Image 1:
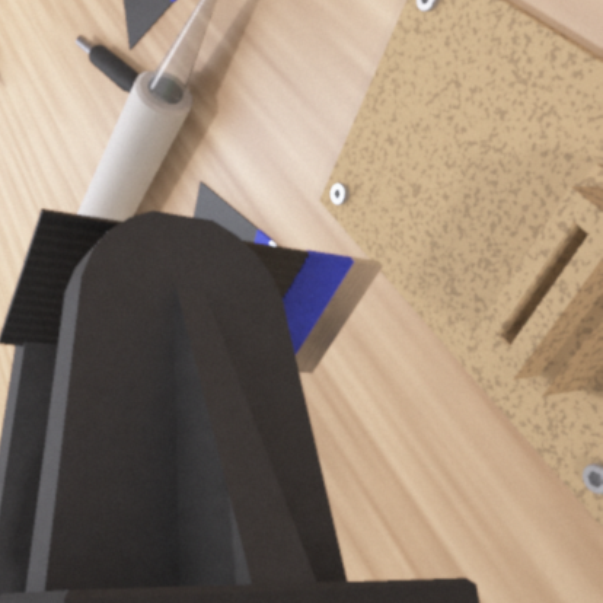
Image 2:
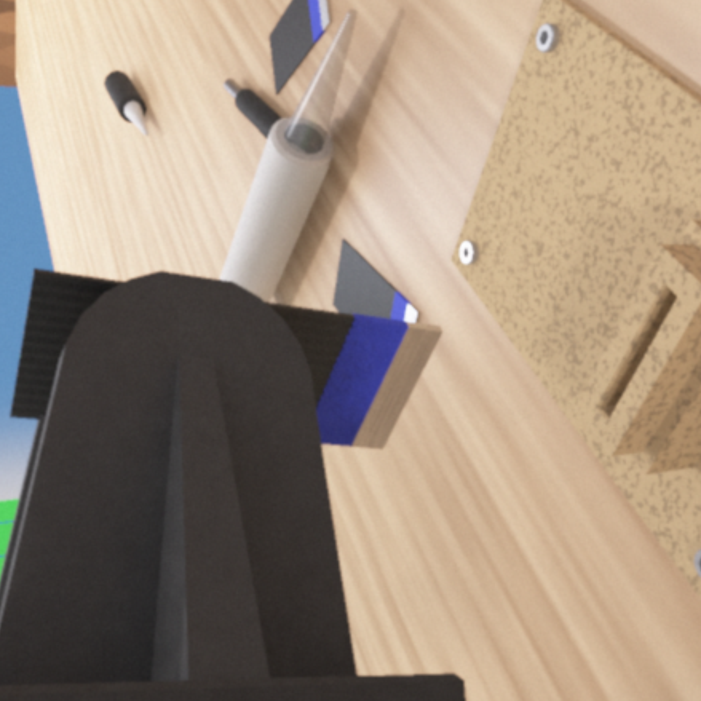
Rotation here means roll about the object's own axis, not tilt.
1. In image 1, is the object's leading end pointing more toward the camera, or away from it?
away
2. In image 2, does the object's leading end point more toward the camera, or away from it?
away
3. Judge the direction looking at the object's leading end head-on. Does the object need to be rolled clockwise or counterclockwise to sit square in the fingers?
counterclockwise
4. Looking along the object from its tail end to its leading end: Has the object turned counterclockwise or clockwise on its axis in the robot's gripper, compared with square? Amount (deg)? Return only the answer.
counterclockwise, 30°
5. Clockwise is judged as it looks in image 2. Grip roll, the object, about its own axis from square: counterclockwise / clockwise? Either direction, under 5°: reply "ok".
counterclockwise
